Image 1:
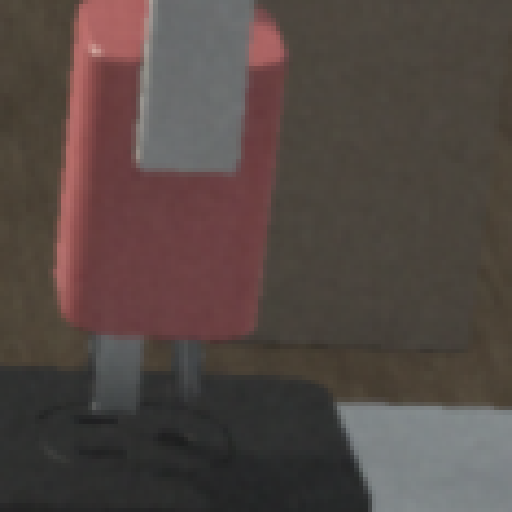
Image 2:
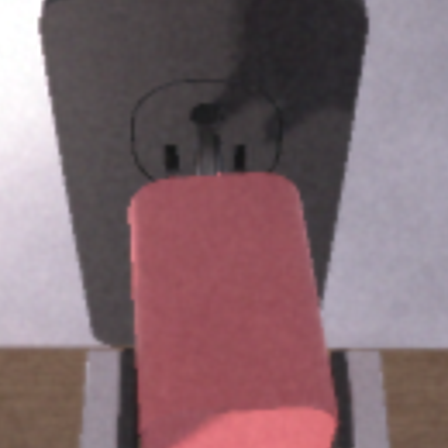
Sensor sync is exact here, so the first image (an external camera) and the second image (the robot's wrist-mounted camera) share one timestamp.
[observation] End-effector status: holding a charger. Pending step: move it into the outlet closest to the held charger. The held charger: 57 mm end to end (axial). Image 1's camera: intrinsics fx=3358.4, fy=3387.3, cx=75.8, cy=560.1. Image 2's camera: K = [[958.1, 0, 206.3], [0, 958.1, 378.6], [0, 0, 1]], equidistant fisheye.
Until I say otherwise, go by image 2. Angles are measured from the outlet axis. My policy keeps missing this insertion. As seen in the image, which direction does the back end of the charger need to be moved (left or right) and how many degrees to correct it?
Left, 5 degrees
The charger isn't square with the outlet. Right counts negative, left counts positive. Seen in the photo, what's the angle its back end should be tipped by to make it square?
5°
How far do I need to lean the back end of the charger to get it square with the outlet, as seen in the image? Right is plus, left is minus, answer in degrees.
-5°
